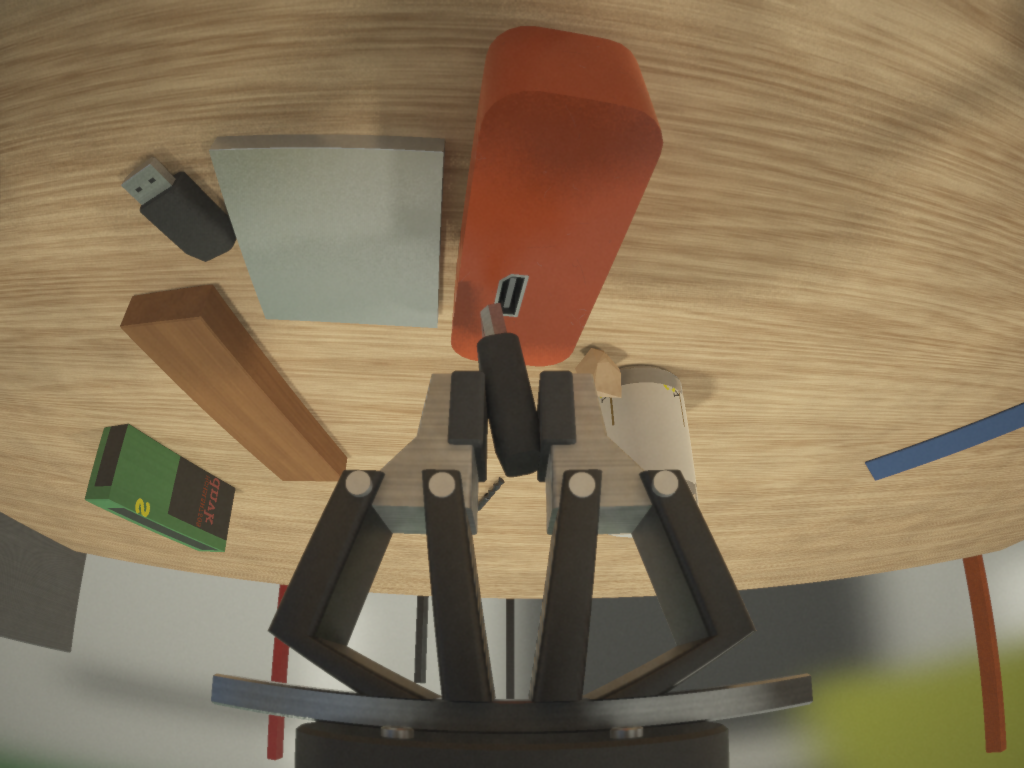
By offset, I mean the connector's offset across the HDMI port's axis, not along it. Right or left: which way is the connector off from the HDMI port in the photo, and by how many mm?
Left, 4.3 mm
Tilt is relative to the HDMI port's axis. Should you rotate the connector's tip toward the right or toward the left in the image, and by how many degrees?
Toward the right, 11°
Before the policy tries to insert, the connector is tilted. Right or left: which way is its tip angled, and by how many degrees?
Left, 11 degrees
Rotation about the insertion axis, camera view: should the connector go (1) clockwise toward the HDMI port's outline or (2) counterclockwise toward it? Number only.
1
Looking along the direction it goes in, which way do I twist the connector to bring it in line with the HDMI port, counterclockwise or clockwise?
Twist it 9° clockwise.
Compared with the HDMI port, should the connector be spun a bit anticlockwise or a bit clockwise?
clockwise
